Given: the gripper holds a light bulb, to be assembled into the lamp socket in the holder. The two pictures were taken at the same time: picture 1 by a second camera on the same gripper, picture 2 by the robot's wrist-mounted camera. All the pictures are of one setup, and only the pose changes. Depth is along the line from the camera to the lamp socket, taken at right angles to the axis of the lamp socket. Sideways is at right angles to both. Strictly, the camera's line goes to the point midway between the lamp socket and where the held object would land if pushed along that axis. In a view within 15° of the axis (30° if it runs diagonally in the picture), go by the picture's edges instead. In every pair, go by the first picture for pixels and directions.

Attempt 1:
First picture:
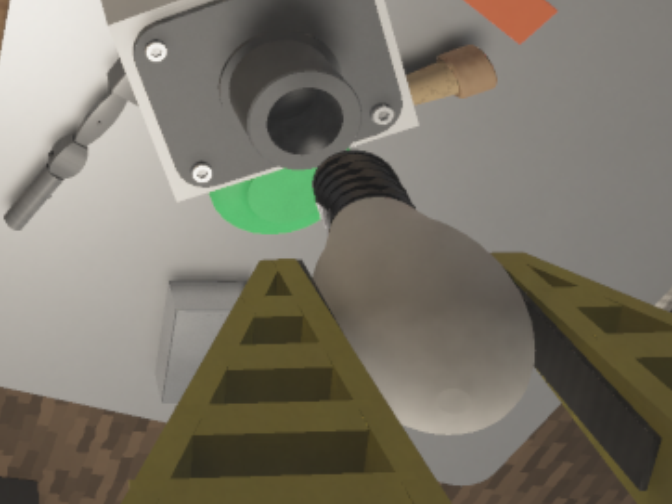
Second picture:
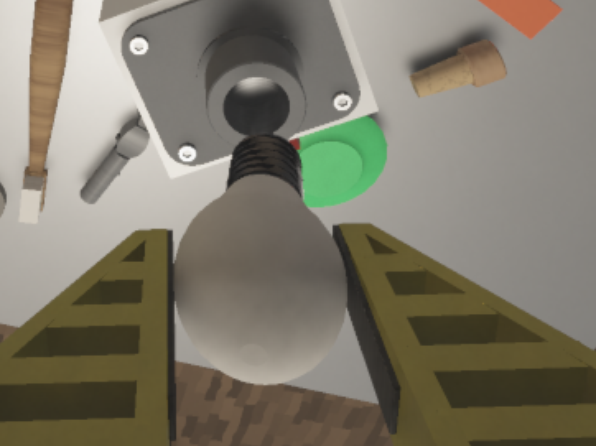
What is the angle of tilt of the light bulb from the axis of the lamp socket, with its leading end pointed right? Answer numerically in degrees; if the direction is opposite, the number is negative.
7
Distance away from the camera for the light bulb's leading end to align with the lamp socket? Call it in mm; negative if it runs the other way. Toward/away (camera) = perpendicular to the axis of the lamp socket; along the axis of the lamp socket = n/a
1.7
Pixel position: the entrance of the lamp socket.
(304, 121)
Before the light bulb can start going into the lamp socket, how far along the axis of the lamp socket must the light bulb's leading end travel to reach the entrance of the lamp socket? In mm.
23.8 mm

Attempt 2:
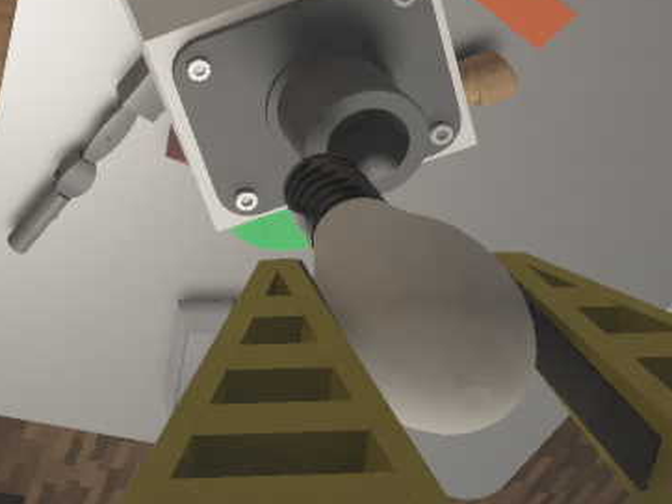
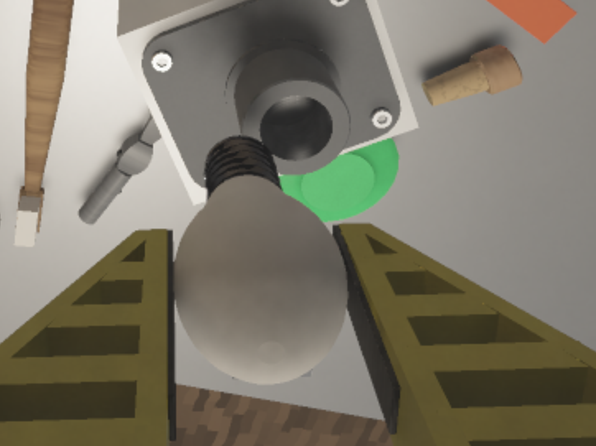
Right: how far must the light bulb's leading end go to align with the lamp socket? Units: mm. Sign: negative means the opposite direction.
11.0
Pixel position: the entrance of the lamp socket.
(368, 145)
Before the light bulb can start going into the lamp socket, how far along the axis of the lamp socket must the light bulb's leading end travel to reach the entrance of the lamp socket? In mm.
10.8 mm

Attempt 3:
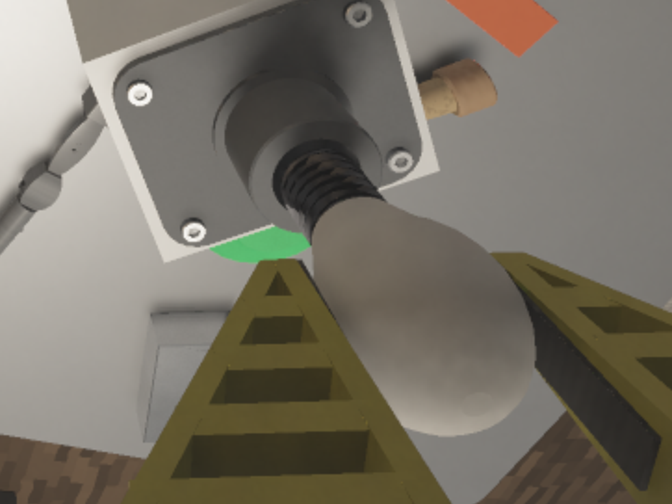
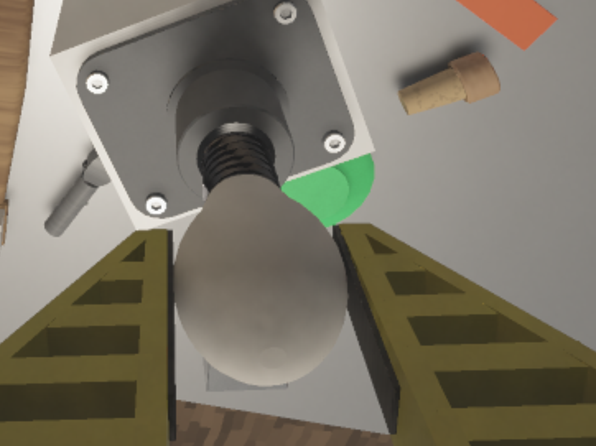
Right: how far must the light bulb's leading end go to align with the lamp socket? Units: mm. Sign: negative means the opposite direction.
0.1
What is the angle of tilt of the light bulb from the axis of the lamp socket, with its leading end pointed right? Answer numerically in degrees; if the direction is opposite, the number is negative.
0
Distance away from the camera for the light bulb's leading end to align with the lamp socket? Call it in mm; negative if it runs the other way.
0.0
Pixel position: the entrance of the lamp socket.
(316, 178)
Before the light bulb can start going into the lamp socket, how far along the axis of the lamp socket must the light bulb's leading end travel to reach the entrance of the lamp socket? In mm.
0.9 mm

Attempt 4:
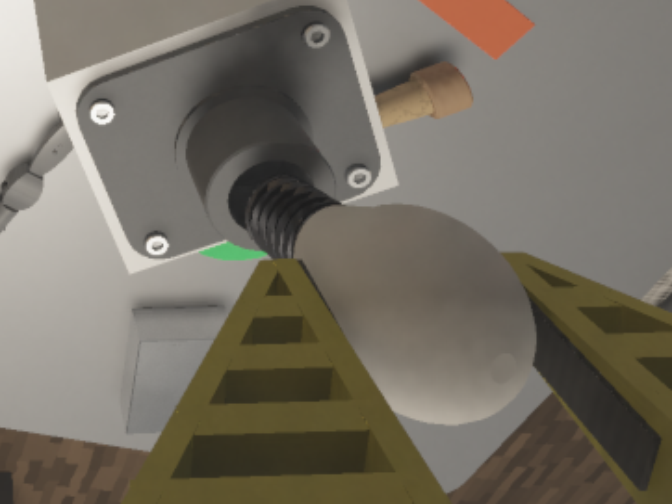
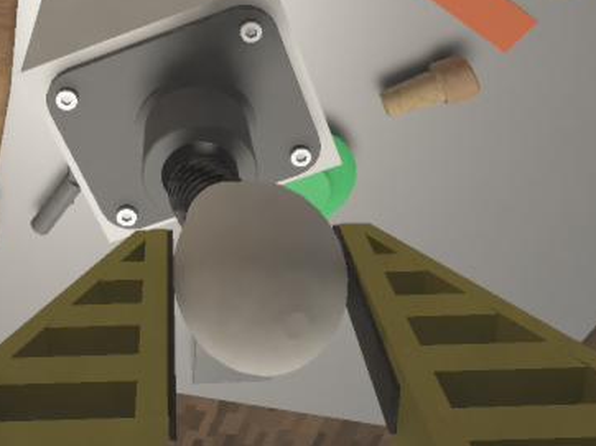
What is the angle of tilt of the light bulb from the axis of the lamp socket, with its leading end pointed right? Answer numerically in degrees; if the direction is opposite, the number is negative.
-19
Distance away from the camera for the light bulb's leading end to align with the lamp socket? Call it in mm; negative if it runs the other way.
-0.2
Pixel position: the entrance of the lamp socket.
(271, 198)
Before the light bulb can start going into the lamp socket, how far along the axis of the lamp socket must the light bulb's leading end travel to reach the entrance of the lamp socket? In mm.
3.4 mm

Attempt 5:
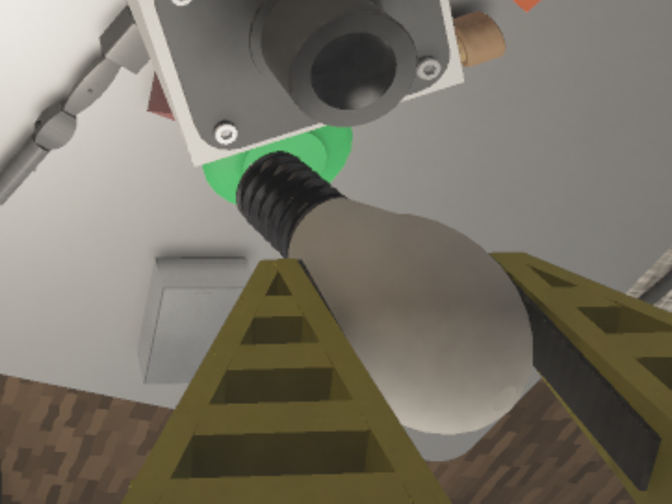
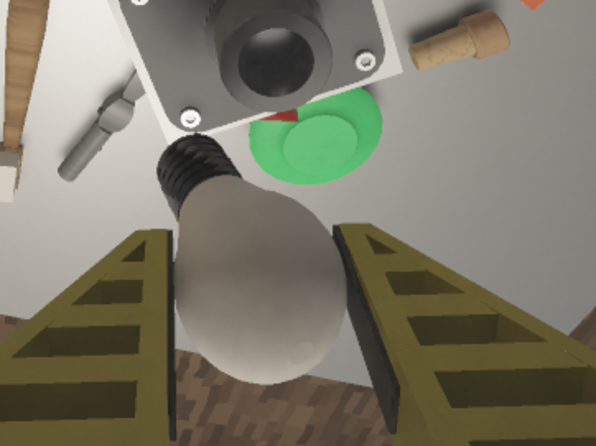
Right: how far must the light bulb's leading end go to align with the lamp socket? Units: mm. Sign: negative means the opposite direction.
23.5
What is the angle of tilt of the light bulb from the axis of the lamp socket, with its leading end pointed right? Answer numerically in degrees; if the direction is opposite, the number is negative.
-14
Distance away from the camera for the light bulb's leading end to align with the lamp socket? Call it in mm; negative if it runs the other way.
-0.8
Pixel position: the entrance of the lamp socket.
(353, 71)
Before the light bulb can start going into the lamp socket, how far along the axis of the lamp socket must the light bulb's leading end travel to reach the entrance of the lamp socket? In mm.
11.6 mm

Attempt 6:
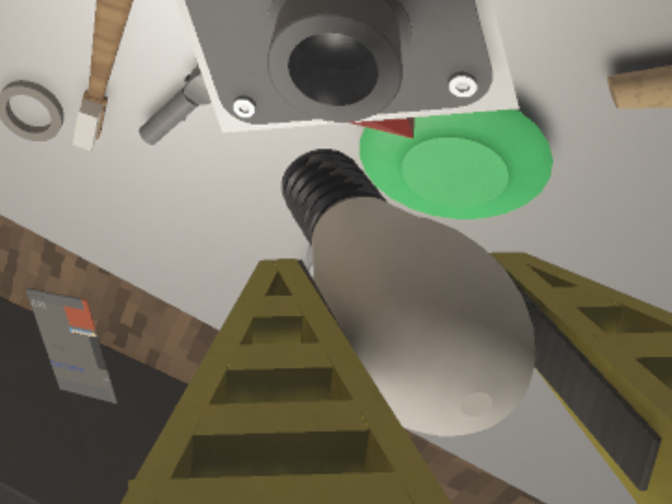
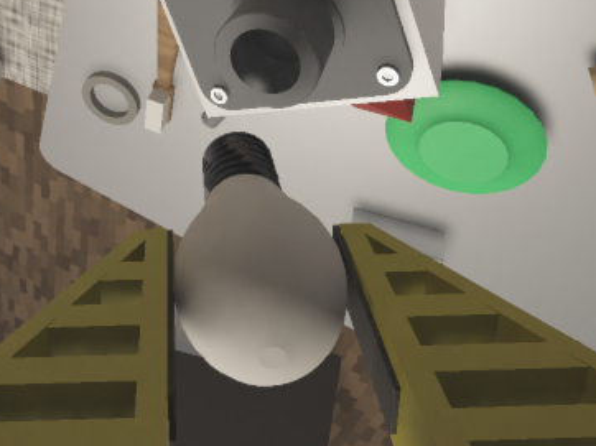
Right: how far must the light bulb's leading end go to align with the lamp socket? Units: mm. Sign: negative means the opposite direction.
0.3
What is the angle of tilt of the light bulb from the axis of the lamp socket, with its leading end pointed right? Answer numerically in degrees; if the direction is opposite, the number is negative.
-26
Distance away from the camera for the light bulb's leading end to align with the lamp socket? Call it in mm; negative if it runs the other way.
-12.0
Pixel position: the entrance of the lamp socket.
(332, 70)
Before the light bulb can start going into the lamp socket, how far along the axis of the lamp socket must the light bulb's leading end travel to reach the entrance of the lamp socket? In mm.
17.8 mm
